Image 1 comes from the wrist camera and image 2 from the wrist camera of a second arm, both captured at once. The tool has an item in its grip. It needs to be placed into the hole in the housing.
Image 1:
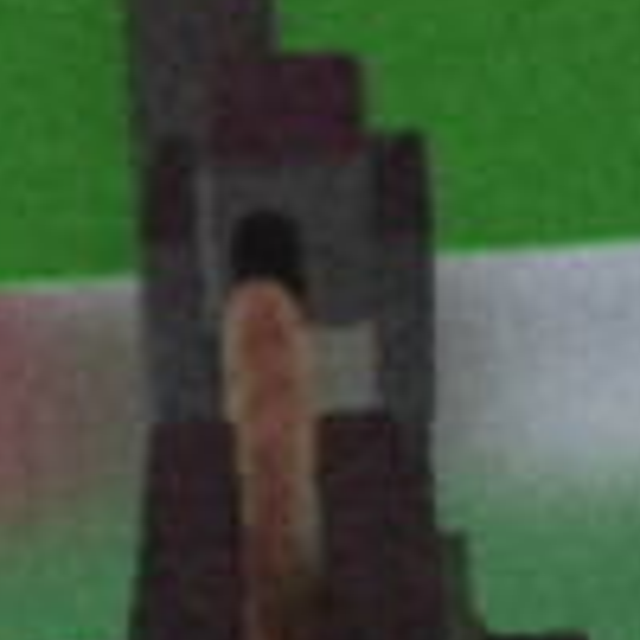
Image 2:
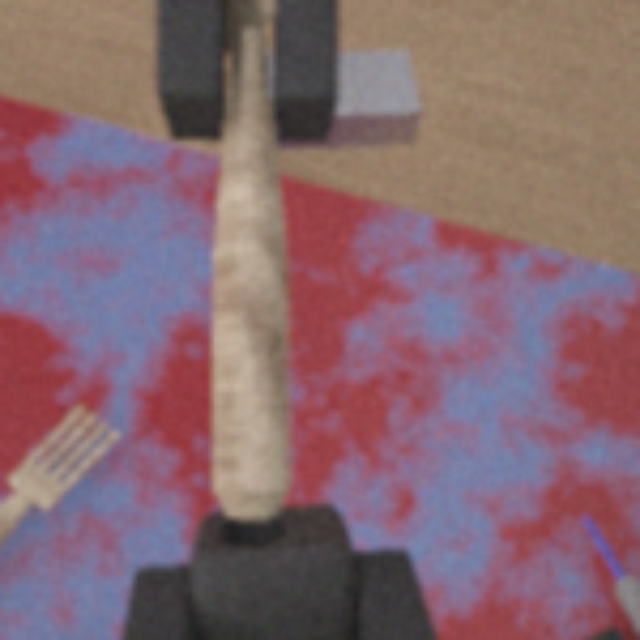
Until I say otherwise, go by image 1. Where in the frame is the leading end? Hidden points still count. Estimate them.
(269, 321)

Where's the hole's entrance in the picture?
(267, 262)

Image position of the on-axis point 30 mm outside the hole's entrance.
(260, 383)

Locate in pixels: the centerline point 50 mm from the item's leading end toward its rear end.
(278, 496)

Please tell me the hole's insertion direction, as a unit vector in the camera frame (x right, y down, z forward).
[-0.03, -0.40, 0.92]

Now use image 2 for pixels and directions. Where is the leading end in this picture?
(250, 515)

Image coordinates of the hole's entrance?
(252, 530)

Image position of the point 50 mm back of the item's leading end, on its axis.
(249, 185)

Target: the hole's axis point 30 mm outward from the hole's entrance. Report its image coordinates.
(240, 339)

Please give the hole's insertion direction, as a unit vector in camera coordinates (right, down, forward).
[0.06, 0.99, 0.09]

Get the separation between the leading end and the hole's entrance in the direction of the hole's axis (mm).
4.2 mm

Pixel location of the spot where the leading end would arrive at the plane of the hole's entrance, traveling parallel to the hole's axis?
(252, 542)

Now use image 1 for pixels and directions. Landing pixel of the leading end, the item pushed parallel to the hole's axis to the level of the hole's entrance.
(270, 306)

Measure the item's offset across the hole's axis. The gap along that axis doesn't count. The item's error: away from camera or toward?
Away from the camera.

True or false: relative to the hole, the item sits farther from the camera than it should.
True

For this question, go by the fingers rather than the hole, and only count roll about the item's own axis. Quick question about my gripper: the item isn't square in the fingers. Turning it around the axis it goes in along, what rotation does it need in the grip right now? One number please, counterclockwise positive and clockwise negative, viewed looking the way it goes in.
-20°

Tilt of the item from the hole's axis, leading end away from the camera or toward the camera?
away

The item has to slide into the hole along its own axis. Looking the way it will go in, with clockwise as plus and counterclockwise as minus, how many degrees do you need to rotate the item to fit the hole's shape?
+20°

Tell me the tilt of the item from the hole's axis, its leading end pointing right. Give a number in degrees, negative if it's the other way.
-2

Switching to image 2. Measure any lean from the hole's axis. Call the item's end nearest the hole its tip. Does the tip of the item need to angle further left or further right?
Further right

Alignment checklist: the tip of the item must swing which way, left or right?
right
